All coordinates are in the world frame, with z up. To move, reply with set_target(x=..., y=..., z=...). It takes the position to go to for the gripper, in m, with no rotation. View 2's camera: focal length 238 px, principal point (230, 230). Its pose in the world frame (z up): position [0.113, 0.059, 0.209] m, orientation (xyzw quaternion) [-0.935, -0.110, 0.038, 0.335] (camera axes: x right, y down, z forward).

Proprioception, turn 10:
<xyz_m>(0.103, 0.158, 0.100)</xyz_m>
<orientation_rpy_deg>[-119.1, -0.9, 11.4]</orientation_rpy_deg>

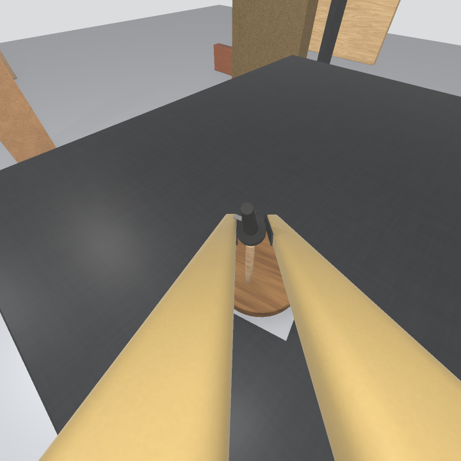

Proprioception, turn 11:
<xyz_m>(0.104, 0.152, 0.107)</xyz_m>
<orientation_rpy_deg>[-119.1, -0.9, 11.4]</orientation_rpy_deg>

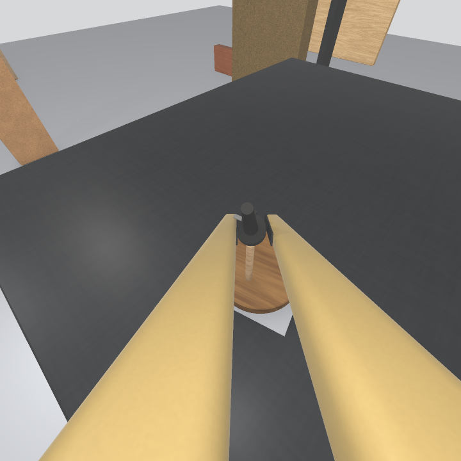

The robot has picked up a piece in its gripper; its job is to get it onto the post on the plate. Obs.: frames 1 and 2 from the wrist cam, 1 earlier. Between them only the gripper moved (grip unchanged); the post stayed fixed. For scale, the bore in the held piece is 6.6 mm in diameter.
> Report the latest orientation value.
[-119.1, -0.9, 11.4]
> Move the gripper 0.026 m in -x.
set_target(x=0.078, y=0.152, z=0.107)
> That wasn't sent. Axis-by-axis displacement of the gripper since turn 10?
(0.001, -0.006, 0.007)
